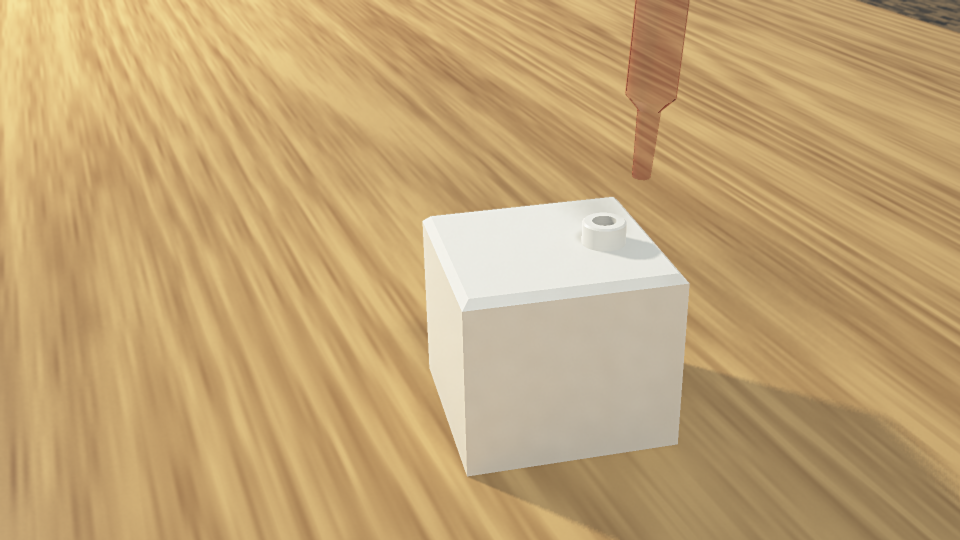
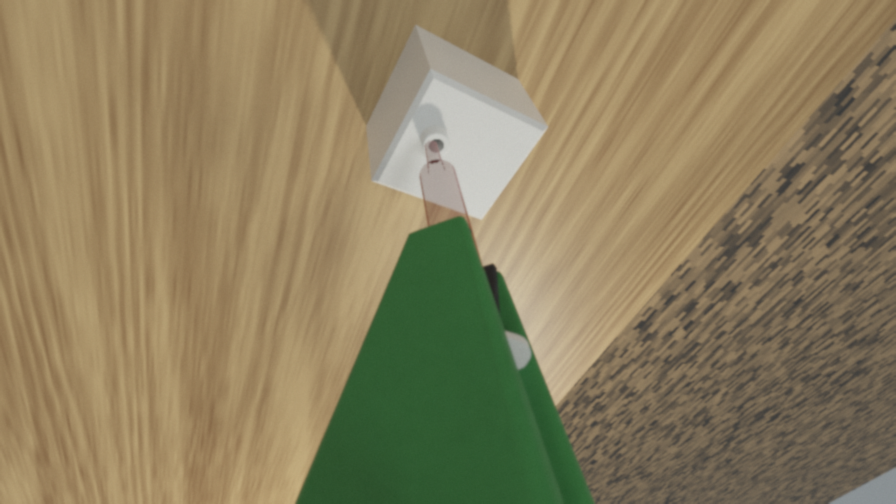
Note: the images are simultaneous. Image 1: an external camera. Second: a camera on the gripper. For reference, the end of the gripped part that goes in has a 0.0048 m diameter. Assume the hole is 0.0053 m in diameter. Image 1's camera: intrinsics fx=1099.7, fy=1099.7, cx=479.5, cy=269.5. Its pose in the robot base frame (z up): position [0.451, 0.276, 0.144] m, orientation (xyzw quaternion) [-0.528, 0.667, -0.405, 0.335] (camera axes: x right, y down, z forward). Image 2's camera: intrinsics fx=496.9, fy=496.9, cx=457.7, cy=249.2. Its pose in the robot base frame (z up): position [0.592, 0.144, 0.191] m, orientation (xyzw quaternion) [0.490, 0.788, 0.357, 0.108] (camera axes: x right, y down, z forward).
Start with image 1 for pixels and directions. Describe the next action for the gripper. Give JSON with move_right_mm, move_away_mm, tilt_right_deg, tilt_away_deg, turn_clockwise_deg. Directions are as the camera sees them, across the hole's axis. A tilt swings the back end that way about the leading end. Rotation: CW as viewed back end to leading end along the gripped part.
{"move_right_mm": -7.4, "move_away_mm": 2.0, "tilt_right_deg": -4, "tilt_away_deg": 1, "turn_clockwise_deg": 0}
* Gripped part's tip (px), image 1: (641, 176)
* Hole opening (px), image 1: (604, 220)
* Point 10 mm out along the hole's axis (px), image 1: (605, 177)
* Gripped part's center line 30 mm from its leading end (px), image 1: (658, 35)
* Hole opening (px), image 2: (436, 145)
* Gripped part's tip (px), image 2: (430, 146)
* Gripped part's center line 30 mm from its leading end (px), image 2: (443, 200)
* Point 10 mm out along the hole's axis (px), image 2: (441, 162)
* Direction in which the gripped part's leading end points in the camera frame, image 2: [-0.15, -0.63, 0.76]
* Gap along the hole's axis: 11.3 mm
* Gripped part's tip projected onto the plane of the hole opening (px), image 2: (426, 127)
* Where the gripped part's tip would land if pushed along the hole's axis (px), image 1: (638, 225)

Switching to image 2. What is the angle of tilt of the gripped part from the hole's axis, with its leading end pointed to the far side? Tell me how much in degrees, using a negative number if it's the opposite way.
3.7

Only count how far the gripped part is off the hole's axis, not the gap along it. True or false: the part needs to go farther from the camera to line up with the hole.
True

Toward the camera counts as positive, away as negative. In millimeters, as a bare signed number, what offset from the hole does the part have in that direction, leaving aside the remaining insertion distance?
7.4
